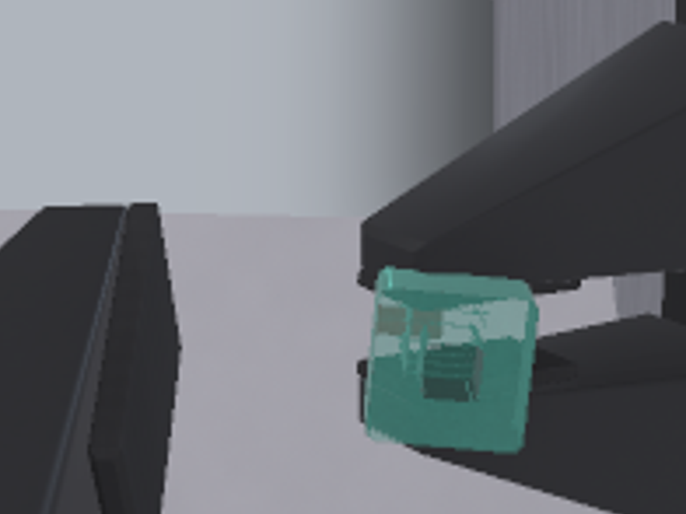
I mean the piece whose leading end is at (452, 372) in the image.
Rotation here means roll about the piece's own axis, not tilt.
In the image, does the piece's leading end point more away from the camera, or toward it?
Toward
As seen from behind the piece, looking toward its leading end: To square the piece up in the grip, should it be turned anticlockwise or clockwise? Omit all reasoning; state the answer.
Clockwise
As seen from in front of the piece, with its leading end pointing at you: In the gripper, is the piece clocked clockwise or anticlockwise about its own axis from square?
Clockwise
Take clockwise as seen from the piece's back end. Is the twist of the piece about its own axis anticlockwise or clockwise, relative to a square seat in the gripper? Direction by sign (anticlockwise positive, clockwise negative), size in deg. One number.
5
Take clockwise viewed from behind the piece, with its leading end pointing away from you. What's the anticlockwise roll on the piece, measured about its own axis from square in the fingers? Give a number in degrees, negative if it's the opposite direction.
5
